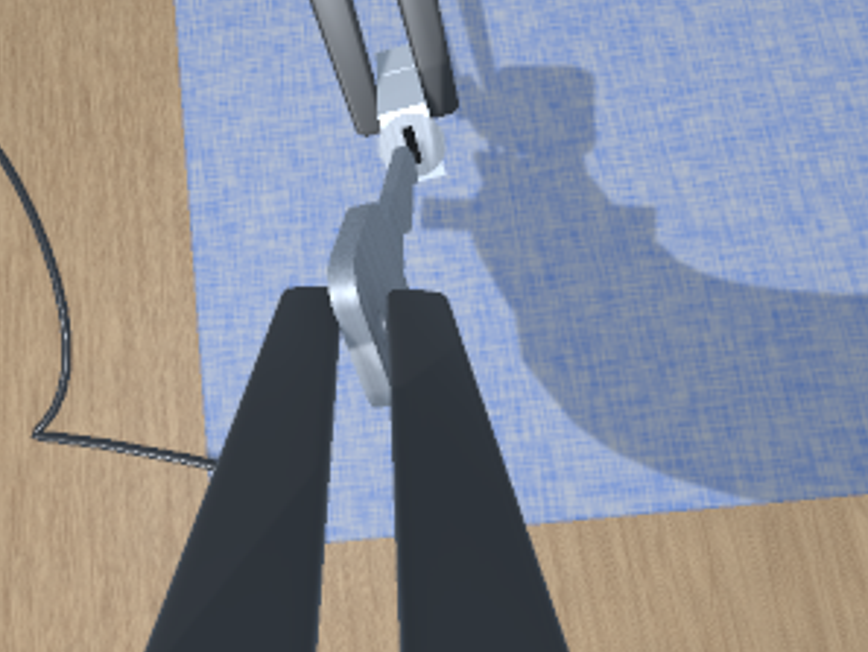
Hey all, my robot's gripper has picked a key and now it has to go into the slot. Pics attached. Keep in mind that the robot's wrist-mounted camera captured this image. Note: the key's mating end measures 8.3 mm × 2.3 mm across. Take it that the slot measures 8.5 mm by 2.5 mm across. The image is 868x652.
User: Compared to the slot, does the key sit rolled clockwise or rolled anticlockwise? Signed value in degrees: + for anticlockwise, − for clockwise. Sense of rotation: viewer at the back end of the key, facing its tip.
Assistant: 2
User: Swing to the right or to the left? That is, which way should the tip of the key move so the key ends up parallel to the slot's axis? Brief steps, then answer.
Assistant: Tip at [408, 160]
50 mm back along its center line: [366, 338]
If it were straight, that would be at [430, 313]
The difference has a component of 67.7 px to the left
At about 8.49 px/mm, that's 67.7 / 8.49 = 8.0 mm
Its back end leans asin(8.0 / 50) = 9° that way, so its tip points to the right
=> Left
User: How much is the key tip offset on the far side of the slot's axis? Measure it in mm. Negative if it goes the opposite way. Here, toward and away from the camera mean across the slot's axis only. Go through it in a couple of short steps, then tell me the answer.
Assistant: Tip at [408, 160], slot at [412, 145]
Gap along the axis ≈ 17.6 mm
Pushed straight in, it lands at [404, 130]
Its miss has a component of 15.9 px nearer to the camera
Scale that way ≈ 4.55 px/mm
Offset = 15.9 / 4.55 = 3.5 mm
=> -3.5
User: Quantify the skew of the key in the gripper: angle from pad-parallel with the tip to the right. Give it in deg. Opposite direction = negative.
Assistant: 9
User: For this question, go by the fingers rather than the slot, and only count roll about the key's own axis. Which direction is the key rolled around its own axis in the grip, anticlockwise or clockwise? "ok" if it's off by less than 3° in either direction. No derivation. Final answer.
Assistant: Anticlockwise
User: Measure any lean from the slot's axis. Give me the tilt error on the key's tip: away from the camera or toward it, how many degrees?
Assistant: Toward the camera, 3°
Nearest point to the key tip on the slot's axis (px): [417, 177]
